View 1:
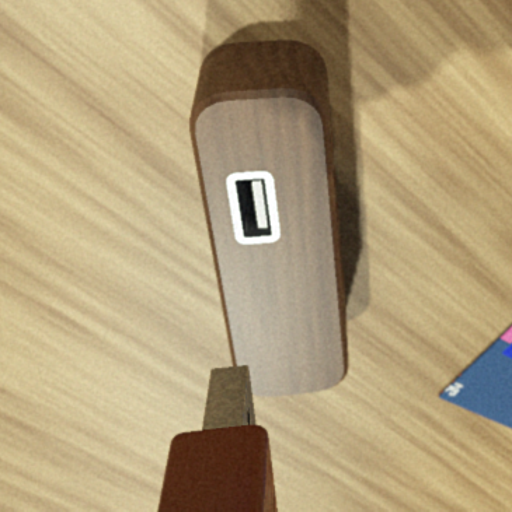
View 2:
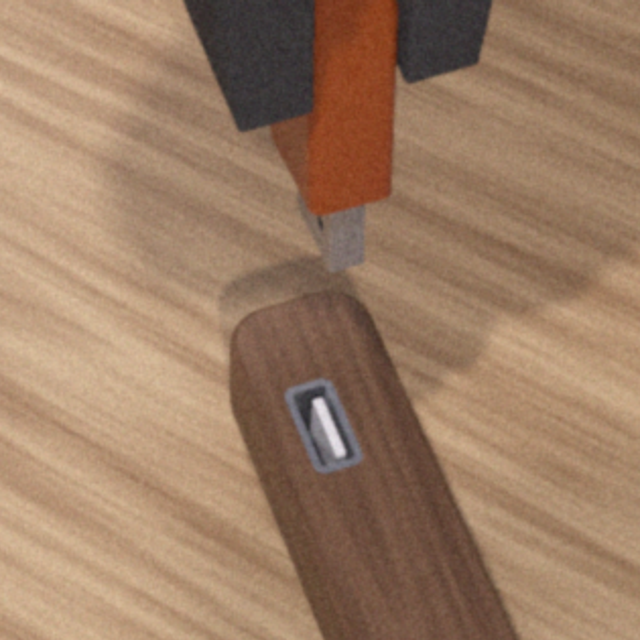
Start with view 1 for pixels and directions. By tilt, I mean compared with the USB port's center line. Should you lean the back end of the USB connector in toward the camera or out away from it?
away

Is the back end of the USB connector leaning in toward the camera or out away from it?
toward

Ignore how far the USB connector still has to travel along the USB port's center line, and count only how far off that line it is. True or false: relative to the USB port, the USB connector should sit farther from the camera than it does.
True

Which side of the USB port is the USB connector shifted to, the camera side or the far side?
The camera side, 3 mm.

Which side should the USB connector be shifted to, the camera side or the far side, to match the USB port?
The far side, 3 mm.
